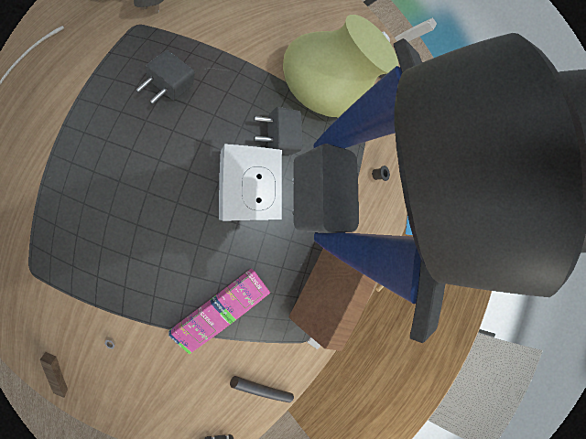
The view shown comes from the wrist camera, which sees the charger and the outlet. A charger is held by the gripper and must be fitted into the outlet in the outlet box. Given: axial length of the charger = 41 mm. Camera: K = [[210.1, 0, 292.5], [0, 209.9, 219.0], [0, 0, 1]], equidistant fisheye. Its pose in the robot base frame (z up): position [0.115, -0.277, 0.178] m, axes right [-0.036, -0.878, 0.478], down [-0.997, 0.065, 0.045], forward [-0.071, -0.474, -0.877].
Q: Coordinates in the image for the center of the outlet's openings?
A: (259,188)
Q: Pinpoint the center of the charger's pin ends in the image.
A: (294,196)
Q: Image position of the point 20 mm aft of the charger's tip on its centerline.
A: (314,193)
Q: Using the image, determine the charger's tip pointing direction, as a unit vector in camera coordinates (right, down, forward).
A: [-0.52, 0.00, 0.86]
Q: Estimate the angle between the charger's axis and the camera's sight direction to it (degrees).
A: 32
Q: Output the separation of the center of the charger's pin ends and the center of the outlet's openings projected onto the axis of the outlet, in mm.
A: 45
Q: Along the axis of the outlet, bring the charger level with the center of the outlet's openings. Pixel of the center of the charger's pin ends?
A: (267,199)
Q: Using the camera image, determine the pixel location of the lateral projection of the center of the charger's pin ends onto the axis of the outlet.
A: (283,181)
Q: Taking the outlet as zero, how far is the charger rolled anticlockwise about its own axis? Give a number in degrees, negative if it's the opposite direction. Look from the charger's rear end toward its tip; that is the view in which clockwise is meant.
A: -1
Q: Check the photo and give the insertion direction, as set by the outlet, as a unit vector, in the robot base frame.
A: [0.00, 0.00, -1.00]
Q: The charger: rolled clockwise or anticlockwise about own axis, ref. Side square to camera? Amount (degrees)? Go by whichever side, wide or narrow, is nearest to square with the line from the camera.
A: 12 degrees clockwise
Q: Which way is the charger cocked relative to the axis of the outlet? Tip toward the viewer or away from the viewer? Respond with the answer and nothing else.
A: toward
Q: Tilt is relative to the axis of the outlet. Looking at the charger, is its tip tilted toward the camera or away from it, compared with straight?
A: toward
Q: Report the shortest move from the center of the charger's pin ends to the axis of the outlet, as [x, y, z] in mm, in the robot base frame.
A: [9.0, 7.0, 0.0]
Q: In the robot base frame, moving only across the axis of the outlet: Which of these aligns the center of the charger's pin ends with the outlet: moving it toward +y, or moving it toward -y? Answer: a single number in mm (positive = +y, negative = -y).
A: 7
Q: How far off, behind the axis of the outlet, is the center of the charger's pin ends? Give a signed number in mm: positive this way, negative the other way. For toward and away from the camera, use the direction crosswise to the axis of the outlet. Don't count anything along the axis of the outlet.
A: 6
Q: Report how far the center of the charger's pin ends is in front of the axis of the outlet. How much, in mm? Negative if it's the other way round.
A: -6
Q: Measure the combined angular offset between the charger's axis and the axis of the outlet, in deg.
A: 4
